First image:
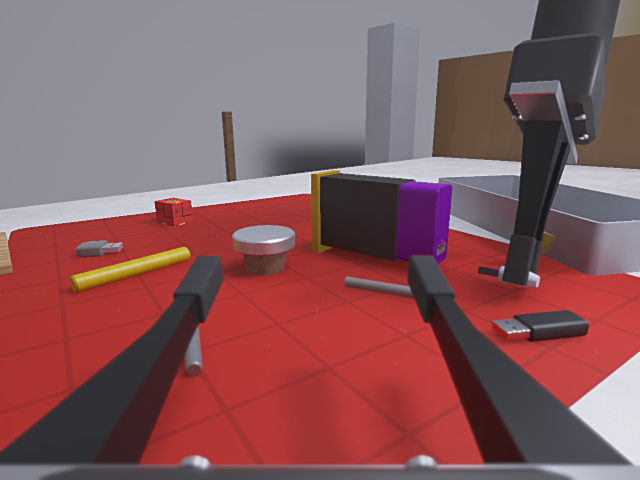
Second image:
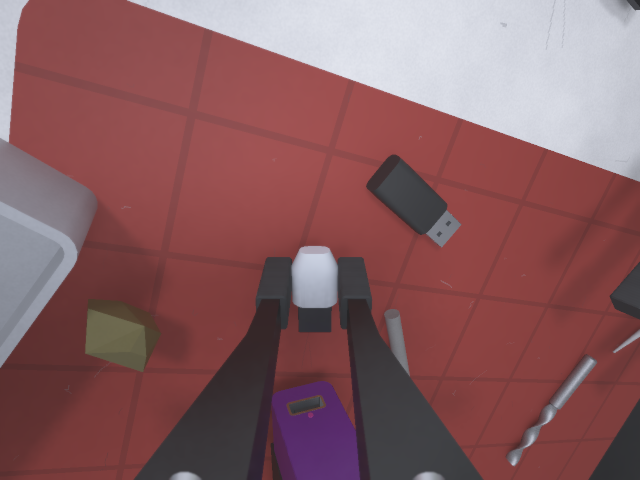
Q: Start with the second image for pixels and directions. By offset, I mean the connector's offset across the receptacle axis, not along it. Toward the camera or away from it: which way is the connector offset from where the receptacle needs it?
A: Away

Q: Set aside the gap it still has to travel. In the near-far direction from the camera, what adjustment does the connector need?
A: Move it nearer the camera.

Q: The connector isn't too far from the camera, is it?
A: Yes, it is.

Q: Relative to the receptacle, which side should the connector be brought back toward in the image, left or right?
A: Left

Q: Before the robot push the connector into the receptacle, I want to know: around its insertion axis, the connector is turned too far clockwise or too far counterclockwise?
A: Too far clockwise
